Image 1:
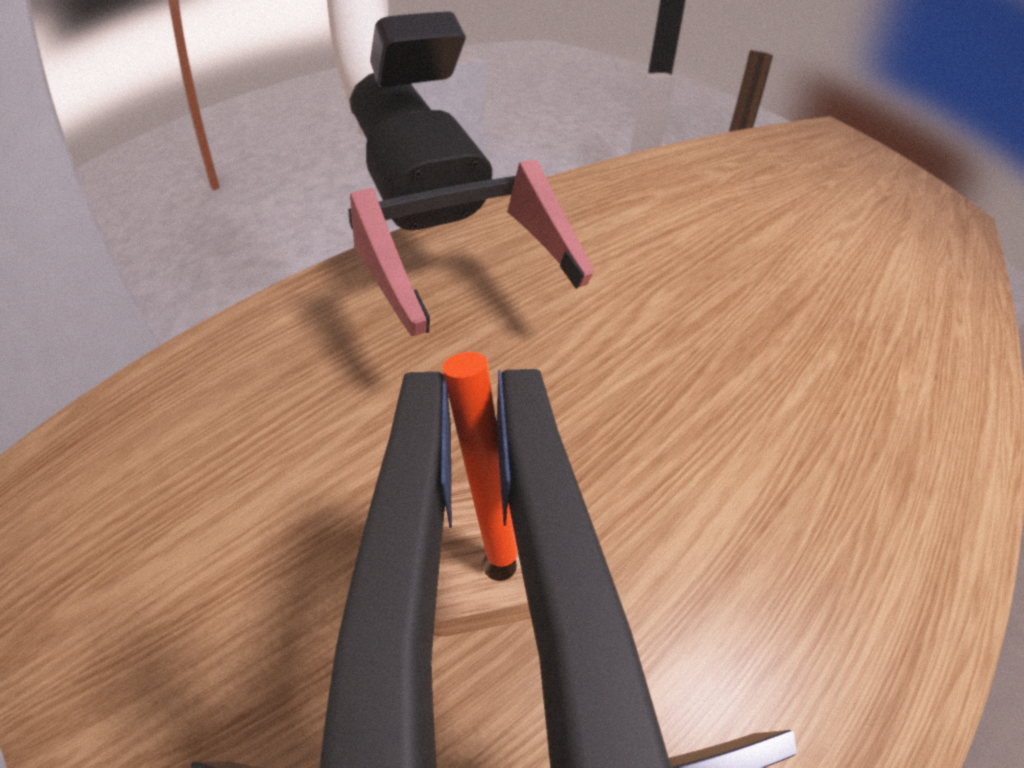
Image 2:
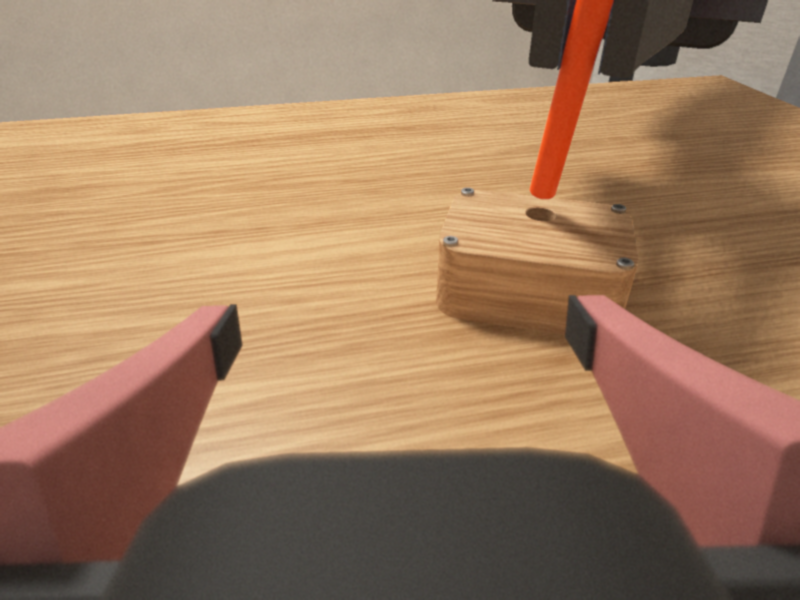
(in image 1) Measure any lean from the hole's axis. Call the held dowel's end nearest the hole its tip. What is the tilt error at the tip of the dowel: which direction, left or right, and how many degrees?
Right, 9°
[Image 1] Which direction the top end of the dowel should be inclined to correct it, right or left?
It should be inclined to the right.
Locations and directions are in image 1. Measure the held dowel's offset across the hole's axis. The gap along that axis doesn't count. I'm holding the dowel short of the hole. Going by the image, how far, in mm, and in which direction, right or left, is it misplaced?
1 mm, right
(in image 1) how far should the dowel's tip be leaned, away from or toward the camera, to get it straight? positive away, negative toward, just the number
+13°
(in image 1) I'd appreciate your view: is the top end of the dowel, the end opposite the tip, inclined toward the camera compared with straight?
No
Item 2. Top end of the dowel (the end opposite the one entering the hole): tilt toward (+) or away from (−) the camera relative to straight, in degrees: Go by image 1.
-13°
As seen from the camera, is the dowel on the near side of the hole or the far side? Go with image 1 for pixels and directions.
far
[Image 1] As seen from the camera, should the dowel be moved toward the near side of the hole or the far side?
near
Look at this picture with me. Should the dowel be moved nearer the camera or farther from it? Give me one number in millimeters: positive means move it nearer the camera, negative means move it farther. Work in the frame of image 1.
+1 mm
